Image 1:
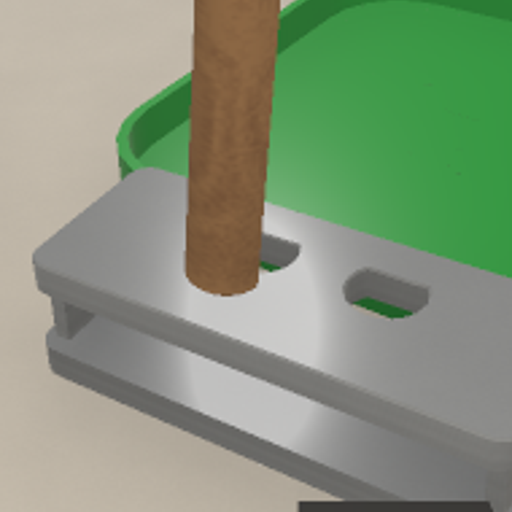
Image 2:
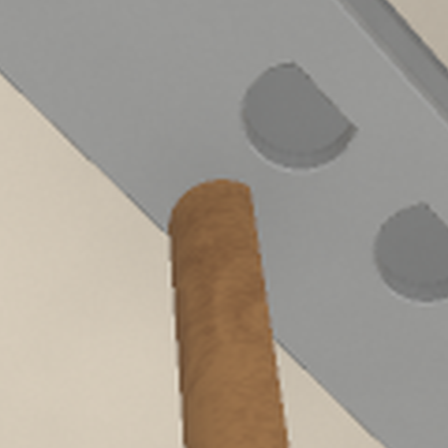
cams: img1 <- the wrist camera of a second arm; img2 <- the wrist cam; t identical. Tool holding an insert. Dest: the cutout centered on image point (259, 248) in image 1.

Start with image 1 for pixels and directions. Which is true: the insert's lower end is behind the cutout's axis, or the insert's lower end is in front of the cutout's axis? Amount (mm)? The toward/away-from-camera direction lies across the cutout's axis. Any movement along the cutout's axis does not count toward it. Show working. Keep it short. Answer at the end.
Image 1: tip at [224, 273], cutout at [259, 248]
Image 2: tip at [222, 225], cutout at [299, 118]
Let g be the gap along the axis, d the offset away from image 1's camera, and s the offset to the right in image 1
s ≈ -5.8 mm
In image 1 it looks -3.7 mm out along the axis: 0.81 g + 0.59 d + 0.01 s = -3.7
In image 2 it looks 12.7 mm out along the axis: 0.37 g - 0.9 d + 0.23 s = 12.7
Solving: g = 5.3 mm, d = -13.4 mm
Final answer: 13.4 mm in front
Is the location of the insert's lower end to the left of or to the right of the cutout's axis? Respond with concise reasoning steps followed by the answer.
Tip at [224, 273], cutout at [259, 248]
Gap along the axis ≈ 5.2 mm
Pushed straight in, it lands at [226, 299]
Its miss has a component of 35.5 px to the left
Scale that way ≈ 6.15 px/mm
Offset = 35.5 / 6.15 = 5.8 mm
Final answer: Left
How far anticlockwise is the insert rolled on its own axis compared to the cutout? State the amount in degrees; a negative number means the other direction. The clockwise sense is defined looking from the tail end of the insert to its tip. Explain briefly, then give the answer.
Across its tip, its midline runs from [198, 277] to [250, 268]
Matched to the cutout, that would run from [209, 287] to [239, 259]
So it's rolled about 38° clockwise
Final answer: -38
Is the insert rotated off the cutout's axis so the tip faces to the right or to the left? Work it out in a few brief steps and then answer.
Tip at [224, 273]
30 mm back along its center line: [234, 107]
If it were straight, that would be at [214, 105]
The difference has a component of 19.6 px to the right
At about 7.01 px/mm, that's 19.6 / 7.01 = 2.8 mm
Its tail end leans asin(2.8 / 30) = 5° that way, so its tip points to the left
Final answer: Left
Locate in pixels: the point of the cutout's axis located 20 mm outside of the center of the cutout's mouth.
[255, 145]
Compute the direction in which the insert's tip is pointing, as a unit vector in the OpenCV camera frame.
[-0.02, 0.83, 0.56]
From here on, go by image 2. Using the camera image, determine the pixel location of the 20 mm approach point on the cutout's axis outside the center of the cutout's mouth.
[299, 187]
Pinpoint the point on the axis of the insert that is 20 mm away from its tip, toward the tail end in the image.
[232, 308]
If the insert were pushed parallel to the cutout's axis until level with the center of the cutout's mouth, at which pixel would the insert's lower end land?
[224, 207]
